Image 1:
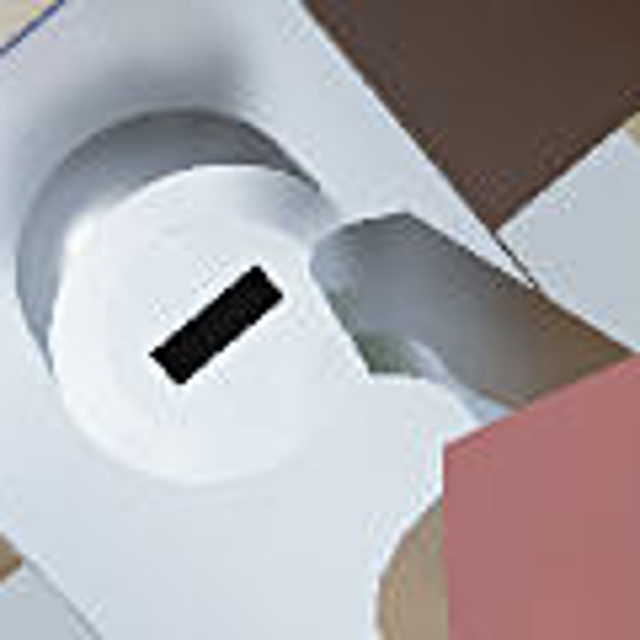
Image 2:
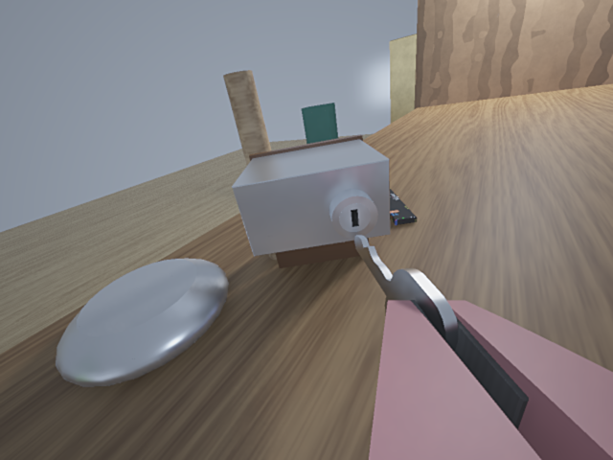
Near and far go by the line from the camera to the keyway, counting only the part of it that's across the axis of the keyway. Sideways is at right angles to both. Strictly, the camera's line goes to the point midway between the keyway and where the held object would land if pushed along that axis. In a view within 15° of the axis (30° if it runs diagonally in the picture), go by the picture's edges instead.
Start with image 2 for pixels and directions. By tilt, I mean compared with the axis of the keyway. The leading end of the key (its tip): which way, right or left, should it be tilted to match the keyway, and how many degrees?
Right, 7°

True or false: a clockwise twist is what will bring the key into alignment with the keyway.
False

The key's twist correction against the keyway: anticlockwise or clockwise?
The twist correction is anticlockwise.

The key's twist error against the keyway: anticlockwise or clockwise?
The twist error is clockwise.

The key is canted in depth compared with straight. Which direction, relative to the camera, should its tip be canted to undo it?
Away from the camera

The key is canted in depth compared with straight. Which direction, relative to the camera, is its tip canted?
Toward the camera

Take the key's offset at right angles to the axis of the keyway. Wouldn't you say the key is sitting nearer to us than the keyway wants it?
No

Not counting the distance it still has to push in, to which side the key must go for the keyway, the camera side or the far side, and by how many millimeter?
To the camera side, 8 mm.

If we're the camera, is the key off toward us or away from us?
away from us
